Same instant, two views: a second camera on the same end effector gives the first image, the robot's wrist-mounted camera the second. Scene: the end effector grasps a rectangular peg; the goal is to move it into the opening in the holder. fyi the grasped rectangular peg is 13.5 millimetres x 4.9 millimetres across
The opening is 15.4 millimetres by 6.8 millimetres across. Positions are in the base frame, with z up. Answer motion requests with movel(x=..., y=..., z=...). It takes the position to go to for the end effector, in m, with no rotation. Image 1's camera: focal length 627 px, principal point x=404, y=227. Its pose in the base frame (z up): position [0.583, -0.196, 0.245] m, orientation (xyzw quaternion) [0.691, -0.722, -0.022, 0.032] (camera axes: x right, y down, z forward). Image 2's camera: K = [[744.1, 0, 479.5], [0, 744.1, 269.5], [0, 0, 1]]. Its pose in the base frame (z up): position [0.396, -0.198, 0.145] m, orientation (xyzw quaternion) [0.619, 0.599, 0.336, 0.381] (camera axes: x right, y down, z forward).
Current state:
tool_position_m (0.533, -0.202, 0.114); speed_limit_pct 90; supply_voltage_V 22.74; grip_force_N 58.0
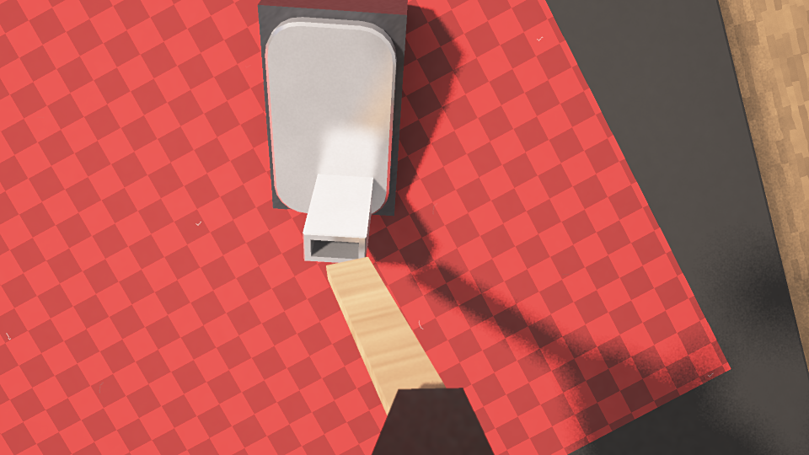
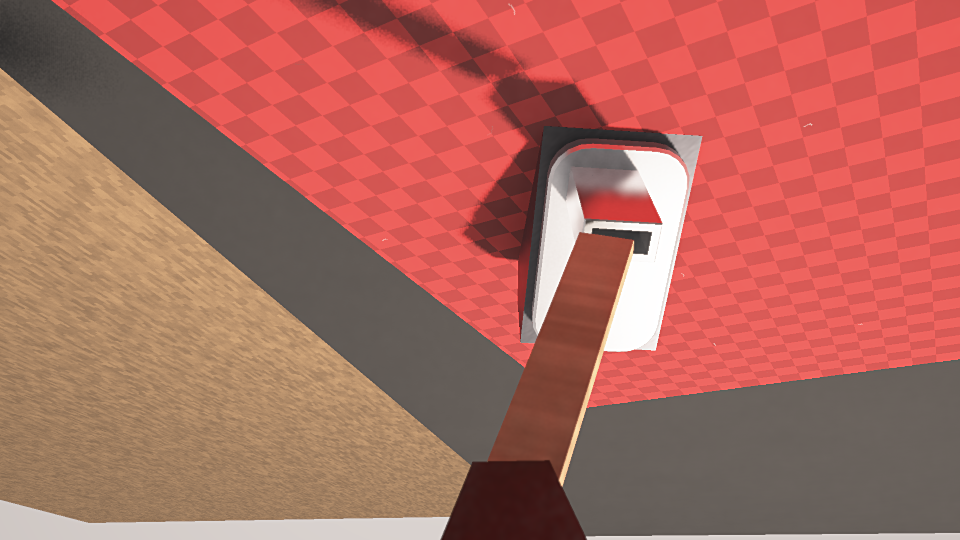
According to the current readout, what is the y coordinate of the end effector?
-0.202

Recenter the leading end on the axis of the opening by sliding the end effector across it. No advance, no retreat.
movel(x=0.535, y=-0.197, z=0.115)

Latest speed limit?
90%
